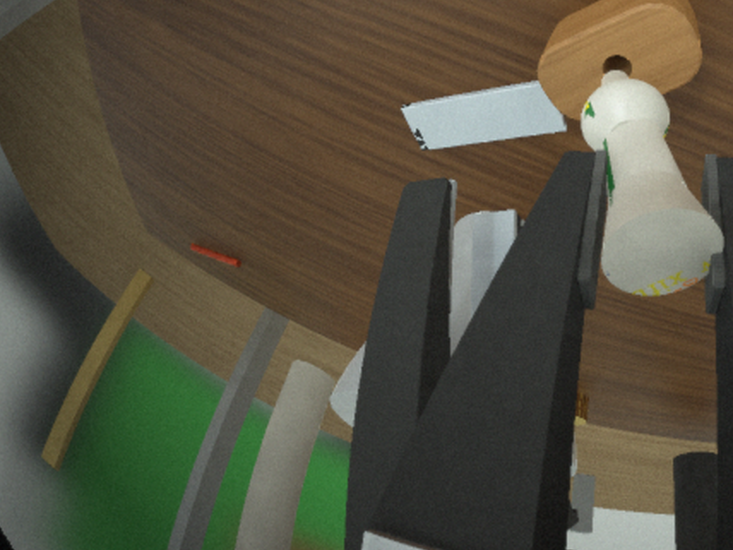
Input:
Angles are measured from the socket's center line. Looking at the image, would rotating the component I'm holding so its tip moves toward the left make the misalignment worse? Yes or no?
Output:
Yes
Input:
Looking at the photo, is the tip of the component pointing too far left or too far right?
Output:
It's pointing too far left.
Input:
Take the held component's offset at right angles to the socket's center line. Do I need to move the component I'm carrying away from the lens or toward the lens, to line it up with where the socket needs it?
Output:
I need to move it toward the lens.
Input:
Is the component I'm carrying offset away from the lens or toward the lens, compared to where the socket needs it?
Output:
It's offset away from the lens.
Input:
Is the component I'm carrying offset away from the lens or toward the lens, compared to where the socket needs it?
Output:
It's offset away from the lens.
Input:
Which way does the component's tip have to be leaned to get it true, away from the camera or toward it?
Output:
Toward
